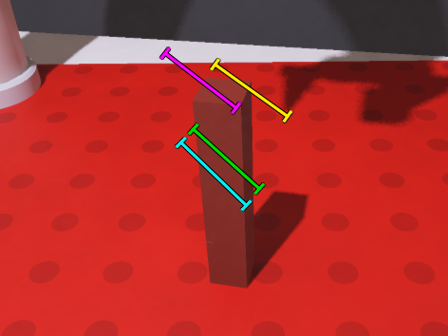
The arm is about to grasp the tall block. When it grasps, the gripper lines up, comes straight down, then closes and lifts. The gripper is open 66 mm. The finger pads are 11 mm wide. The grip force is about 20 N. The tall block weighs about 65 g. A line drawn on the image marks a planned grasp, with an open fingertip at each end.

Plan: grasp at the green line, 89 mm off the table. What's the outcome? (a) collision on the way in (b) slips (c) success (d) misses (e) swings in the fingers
c
